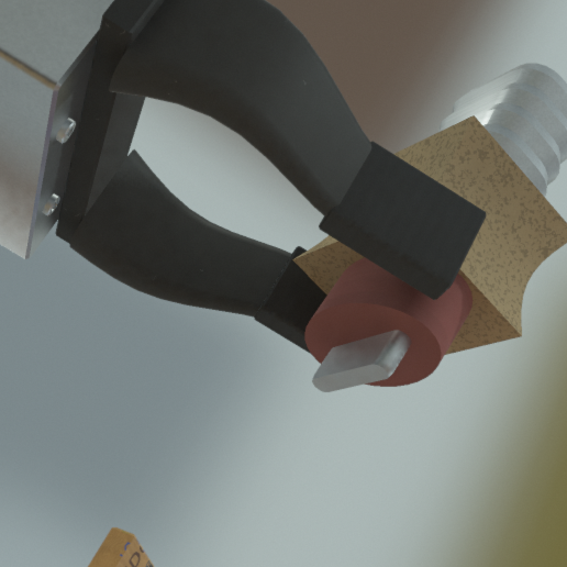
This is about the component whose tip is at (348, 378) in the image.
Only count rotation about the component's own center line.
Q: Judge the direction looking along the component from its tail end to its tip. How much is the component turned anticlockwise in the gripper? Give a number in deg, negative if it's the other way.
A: 18
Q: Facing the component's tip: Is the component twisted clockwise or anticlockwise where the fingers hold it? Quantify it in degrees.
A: clockwise, 18°
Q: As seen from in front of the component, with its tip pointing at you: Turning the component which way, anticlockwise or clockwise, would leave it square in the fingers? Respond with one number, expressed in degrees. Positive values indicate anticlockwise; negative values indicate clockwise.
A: 18
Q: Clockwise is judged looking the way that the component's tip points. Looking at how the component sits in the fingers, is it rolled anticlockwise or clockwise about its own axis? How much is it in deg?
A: anticlockwise, 18°
